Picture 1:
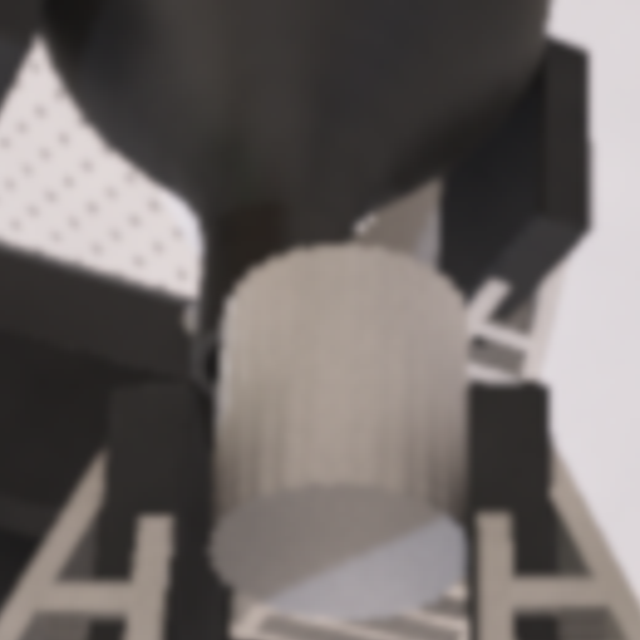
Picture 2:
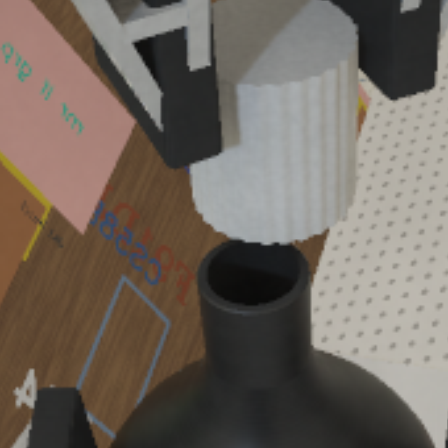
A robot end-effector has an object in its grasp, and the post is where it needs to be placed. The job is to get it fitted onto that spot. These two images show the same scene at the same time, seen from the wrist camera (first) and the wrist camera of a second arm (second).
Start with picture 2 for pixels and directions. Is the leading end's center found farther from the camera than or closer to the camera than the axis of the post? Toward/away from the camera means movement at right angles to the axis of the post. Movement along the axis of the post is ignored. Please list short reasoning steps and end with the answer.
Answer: Picture 2: leading end at [274, 189], post at [253, 271]
Picture 1: leading end at [346, 322], post at [267, 369]
Let g be the gap along the axis, d the offset away from picture 2's camera, and s the offset to the right in picture 2
s ≈ 2.6 mm
In picture 2 it looks 8.1 mm out along the axis: 0.72 g + 0.69 d - 0.01 s = 8.1
In picture 1 it looks -3.4 mm out along the axis: 0.8 g - 0.58 d + 0.17 s = -3.4
Solving: g = 2.1 mm, d = 9.6 mm
Answer: Farther
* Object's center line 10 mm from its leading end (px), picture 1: [342, 444]
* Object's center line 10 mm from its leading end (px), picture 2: [270, 109]
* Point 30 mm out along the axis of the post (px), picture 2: [234, 0]
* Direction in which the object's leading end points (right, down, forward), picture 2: [0.00, 0.59, 0.80]
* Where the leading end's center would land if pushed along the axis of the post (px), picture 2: [275, 205]
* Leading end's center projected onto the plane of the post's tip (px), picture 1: [347, 299]
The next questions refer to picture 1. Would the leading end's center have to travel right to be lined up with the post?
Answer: No
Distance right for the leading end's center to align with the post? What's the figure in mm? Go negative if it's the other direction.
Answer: -5.3
